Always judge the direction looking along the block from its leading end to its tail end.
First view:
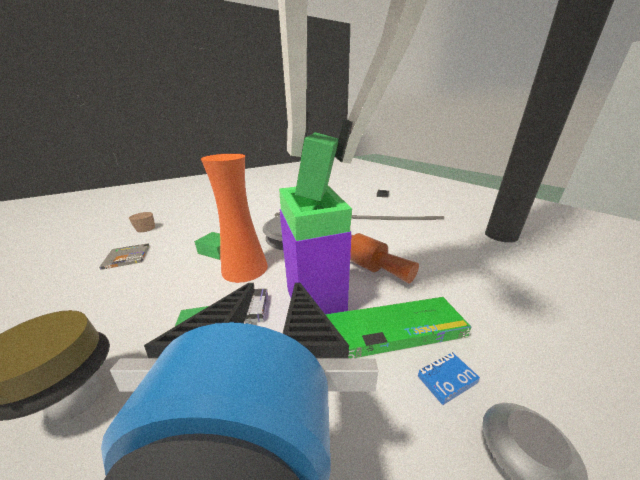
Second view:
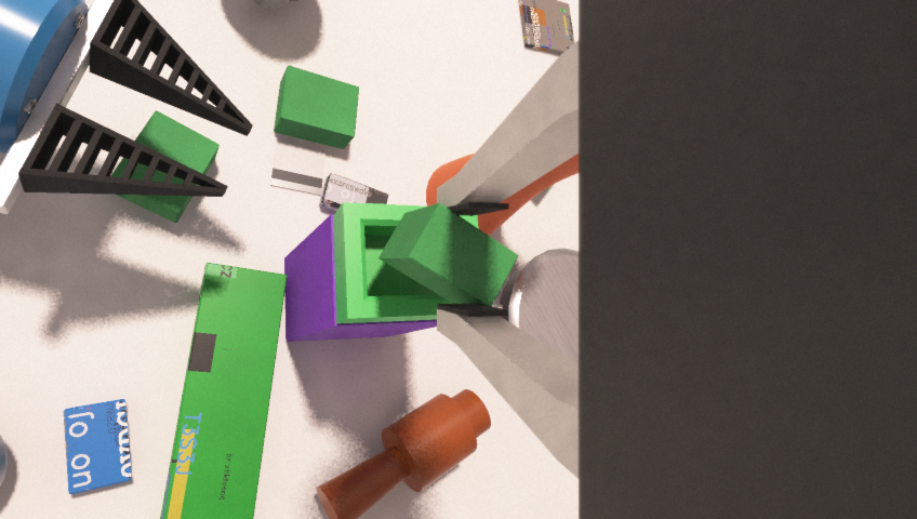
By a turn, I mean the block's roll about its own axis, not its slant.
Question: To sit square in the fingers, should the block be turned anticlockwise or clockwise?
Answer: Clockwise
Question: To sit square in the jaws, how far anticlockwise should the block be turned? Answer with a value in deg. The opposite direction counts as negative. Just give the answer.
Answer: -31
